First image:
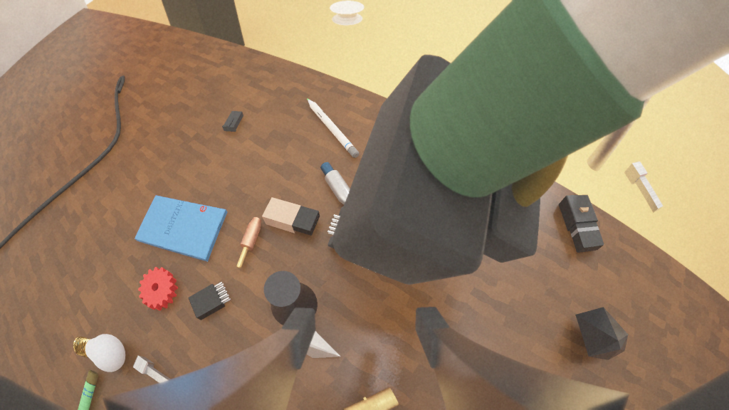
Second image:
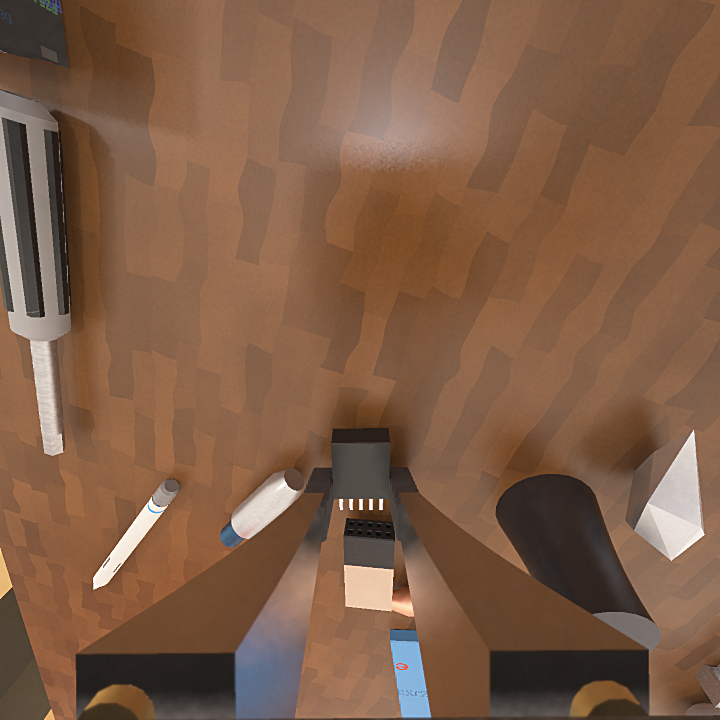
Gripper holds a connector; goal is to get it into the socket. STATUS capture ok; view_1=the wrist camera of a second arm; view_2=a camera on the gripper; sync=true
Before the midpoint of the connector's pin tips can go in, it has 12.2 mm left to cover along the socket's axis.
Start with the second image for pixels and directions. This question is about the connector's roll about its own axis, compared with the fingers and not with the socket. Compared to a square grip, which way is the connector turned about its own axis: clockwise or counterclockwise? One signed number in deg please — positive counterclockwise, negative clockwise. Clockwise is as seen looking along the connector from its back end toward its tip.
0
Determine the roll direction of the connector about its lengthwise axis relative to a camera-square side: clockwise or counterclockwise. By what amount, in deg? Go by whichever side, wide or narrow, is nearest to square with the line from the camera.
0°
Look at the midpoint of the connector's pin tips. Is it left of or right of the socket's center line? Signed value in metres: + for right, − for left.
-0.0031
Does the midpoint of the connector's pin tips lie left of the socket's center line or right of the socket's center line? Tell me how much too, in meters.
left, 0.0031 m
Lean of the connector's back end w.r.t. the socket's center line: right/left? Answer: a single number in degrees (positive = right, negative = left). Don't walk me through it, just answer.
0
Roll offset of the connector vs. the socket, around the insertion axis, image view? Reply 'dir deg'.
ccw 6
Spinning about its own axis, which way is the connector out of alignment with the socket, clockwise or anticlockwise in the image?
It's out anticlockwise.
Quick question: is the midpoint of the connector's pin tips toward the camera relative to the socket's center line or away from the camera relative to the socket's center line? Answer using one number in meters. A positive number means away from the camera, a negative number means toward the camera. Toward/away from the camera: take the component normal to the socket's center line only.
0.0001
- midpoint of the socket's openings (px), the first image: (315, 223)
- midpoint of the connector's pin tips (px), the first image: (331, 224)
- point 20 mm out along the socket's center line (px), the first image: (339, 230)
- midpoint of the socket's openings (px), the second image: (369, 528)
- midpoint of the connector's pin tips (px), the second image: (361, 504)
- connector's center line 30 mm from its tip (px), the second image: (360, 436)
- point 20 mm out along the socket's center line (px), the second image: (369, 488)
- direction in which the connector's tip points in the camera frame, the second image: [0.01, 0.91, 0.42]
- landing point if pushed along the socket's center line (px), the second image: (361, 528)
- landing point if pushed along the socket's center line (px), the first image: (316, 219)
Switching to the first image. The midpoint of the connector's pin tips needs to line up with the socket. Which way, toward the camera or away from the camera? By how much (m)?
toward, 0.0012 m
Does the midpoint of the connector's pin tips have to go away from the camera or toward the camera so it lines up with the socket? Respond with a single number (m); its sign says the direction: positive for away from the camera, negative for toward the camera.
-0.0012
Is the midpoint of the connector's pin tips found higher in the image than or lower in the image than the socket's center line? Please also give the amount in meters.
higher, 0.0029 m
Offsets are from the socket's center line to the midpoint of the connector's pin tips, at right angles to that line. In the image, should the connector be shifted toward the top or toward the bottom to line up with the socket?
Toward the bottom
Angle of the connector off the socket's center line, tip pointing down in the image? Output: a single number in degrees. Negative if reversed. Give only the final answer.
0
